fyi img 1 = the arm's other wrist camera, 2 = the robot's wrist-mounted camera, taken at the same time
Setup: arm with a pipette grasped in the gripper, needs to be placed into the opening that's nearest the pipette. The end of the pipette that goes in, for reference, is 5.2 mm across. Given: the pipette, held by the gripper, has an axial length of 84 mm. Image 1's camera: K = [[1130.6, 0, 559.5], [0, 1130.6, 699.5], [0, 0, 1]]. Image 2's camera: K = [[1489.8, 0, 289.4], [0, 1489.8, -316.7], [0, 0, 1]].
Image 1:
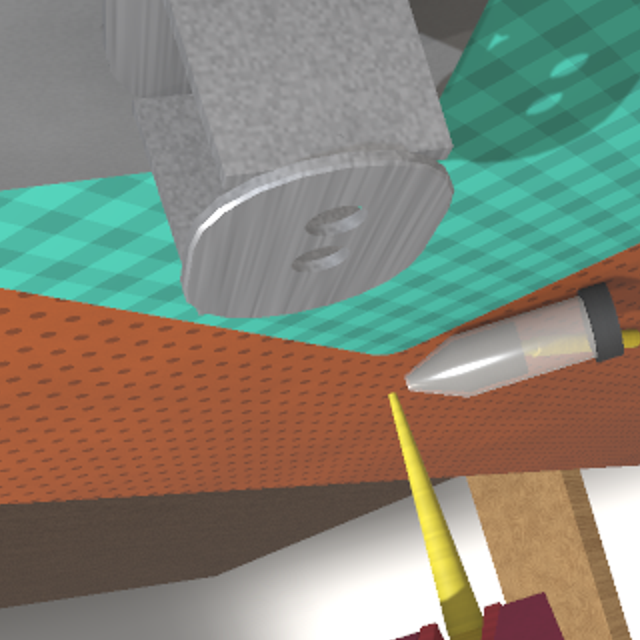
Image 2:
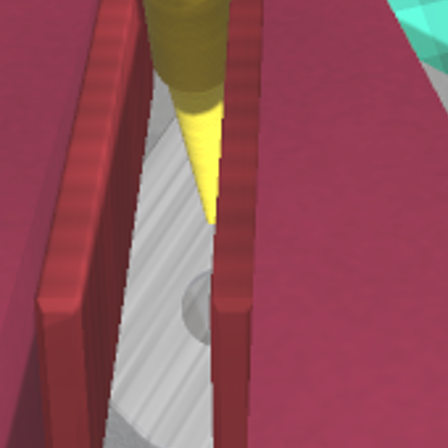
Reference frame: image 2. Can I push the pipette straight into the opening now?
Yes. It's lined up and straight, so slide it straight in.
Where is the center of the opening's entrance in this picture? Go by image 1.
x=336, y=221
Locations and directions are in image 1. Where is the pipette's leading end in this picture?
x=392, y=394
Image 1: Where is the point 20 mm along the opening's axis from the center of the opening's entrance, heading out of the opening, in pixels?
x=385, y=375
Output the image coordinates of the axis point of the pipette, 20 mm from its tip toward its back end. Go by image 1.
x=440, y=545
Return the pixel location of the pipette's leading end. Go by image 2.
x=211, y=218
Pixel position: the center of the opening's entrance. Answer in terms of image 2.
x=220, y=306
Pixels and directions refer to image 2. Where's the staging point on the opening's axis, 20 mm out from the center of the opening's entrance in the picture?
x=213, y=232
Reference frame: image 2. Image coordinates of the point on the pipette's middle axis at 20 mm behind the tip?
x=202, y=125
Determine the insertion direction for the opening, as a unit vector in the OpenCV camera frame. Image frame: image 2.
[0.00, 0.66, 0.75]
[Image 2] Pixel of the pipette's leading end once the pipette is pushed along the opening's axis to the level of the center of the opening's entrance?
x=220, y=302
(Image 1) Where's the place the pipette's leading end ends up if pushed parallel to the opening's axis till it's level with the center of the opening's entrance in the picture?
x=338, y=222
